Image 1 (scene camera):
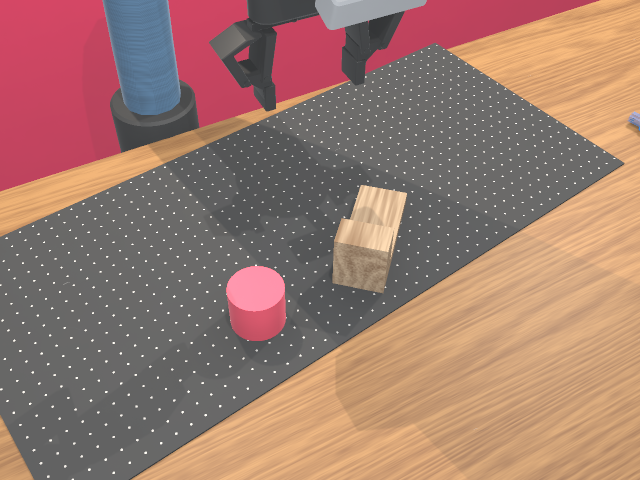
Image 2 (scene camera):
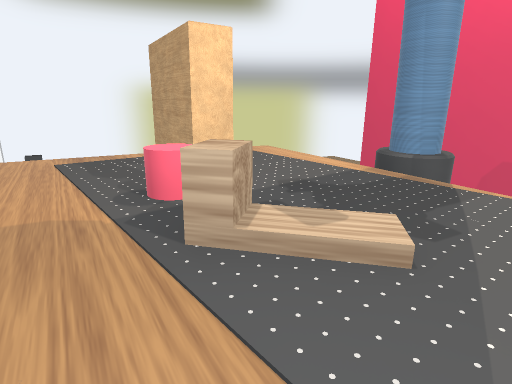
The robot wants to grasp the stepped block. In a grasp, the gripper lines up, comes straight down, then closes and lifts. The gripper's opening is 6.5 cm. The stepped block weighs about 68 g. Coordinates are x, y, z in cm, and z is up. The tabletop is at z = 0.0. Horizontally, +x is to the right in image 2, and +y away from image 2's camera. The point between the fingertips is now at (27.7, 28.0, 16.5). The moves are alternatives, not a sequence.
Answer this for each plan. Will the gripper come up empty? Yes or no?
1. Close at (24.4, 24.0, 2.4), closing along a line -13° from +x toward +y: No
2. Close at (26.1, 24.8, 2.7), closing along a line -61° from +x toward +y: Yes
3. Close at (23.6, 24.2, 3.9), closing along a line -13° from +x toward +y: No
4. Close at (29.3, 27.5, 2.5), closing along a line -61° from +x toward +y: Yes
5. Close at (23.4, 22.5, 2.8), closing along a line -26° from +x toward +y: No
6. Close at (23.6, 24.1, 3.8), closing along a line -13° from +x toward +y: No
